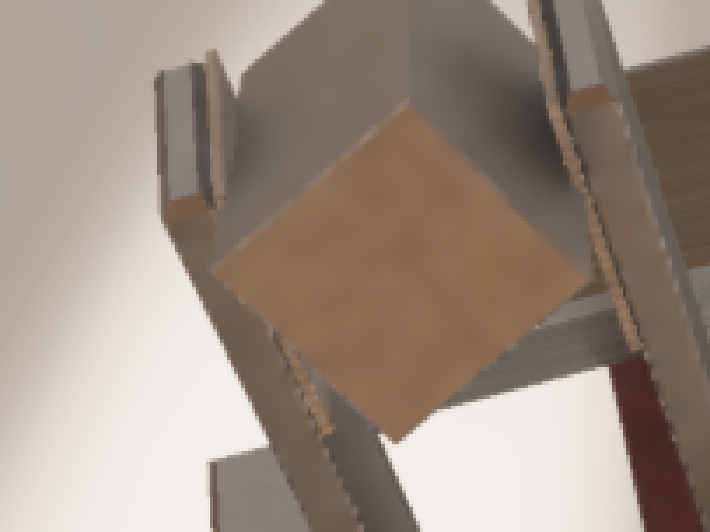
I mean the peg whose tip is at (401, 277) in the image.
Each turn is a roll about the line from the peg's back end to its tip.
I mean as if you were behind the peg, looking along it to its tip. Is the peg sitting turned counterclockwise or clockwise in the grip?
clockwise
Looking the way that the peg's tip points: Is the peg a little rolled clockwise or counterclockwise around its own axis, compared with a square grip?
clockwise
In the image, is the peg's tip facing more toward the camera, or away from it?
toward
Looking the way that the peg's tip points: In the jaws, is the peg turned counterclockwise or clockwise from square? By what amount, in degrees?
clockwise, 27°
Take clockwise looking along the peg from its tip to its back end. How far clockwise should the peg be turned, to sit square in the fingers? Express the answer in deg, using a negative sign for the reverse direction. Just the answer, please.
27
